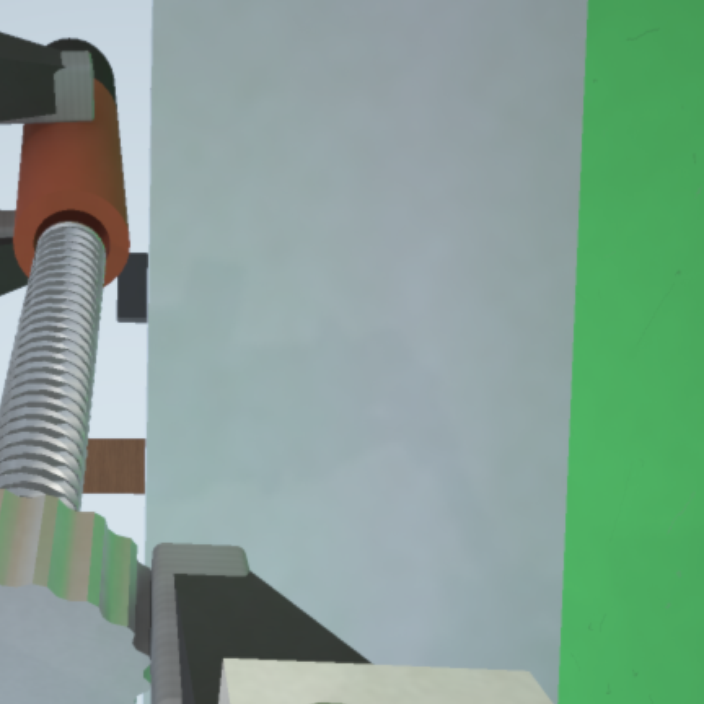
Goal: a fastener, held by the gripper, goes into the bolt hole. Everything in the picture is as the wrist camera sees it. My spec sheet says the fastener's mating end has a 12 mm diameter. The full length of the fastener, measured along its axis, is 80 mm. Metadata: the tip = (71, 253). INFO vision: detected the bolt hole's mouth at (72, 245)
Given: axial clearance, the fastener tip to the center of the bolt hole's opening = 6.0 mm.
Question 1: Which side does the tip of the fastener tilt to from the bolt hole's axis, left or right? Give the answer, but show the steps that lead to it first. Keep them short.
Tip at (71, 253)
50 mm back along its center line: (37, 459)
If it were straight, that would be at (71, 471)
The difference has a component of 34.1 px left
At about 8.14 px/mm, that's 34.1 / 8.14 = 4.2 mm
Its rear end leans asin(4.2 / 50) = 5° that way, so its tip points right
Final answer: Right
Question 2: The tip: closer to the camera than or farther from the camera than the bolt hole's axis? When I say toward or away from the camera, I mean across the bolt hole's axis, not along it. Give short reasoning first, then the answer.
Tip at (71, 253), bolt hole at (72, 245)
Gap along the axis ≈ 6.0 mm
Pushed straight in, it lands at (71, 234)
Its miss has a component of 11.2 px closer to the camera
Scale that way ≈ 5.31 px/mm
Offset = 11.2 / 5.31 = 2.1 mm
Final answer: Closer
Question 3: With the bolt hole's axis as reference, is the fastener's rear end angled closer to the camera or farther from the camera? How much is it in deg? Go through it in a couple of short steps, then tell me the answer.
If it were straight, the fastener would be seen about 31° from end-on
It's seen about 29° from end-on
Its rear end leans 31 - 29 = 2° closer to the camera, so its tip points farther from the camera
Final answer: Closer, 2°
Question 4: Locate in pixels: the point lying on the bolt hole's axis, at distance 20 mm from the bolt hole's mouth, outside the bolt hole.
(72, 314)
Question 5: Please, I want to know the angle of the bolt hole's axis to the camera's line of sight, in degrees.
31°
